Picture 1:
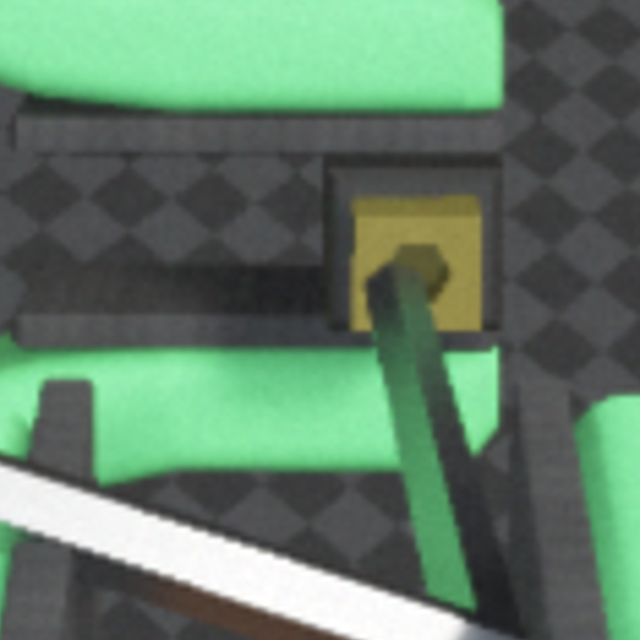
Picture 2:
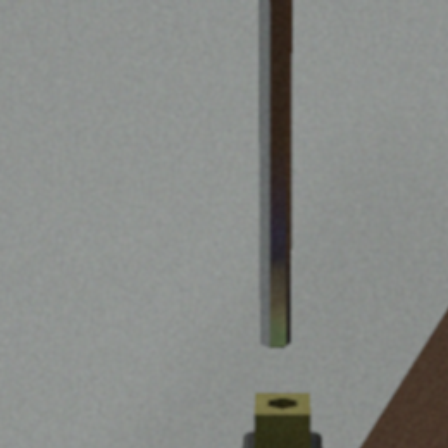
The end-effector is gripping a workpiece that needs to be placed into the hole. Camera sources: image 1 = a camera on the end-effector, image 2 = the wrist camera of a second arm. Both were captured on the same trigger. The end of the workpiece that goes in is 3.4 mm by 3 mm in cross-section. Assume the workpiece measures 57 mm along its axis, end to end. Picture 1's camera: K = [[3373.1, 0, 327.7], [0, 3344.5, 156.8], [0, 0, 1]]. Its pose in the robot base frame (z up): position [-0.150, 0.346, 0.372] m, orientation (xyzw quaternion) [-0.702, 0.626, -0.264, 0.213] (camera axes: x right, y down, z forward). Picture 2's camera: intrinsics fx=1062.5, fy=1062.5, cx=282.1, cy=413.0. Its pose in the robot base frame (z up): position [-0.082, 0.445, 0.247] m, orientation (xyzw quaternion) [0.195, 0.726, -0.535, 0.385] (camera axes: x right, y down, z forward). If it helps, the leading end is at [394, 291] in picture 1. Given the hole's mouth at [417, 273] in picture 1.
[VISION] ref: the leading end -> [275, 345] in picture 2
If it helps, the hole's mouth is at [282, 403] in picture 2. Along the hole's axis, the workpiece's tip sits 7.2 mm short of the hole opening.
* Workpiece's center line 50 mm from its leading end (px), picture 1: [474, 616]
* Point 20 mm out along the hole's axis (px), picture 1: [432, 370]
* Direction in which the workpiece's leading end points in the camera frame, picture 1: [-0.04, -0.20, 0.98]
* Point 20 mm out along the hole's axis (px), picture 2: [282, 224]
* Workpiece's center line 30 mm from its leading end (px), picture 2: [275, 51]
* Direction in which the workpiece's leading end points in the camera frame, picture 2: [0.00, 0.95, 0.32]
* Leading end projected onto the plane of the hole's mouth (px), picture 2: [275, 407]
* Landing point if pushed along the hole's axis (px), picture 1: [390, 259]

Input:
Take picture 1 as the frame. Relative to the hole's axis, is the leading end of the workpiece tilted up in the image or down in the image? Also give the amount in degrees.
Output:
0°

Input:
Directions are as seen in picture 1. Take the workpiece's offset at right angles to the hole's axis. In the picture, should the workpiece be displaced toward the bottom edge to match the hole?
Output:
Yes

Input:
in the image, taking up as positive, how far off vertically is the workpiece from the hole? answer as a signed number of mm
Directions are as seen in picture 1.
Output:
+0.7 mm

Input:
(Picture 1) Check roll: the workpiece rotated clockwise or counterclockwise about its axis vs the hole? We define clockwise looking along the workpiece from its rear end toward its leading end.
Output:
Clockwise

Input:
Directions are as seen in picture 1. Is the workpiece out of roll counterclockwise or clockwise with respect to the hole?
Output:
Clockwise

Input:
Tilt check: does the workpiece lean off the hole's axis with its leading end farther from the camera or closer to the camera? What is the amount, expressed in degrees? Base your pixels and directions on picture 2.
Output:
Closer, 2°
